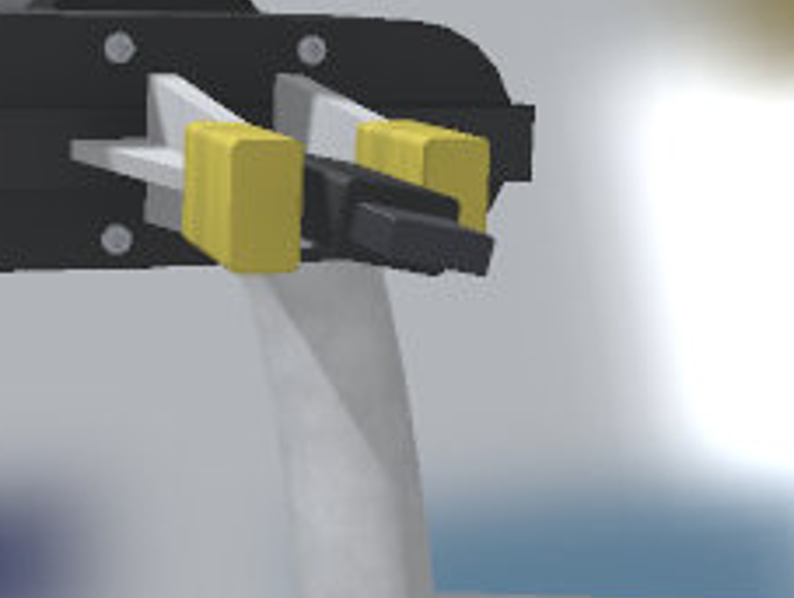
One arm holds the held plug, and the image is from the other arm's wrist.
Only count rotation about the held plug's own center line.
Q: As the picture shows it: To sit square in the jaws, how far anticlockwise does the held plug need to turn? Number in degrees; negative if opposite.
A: 12
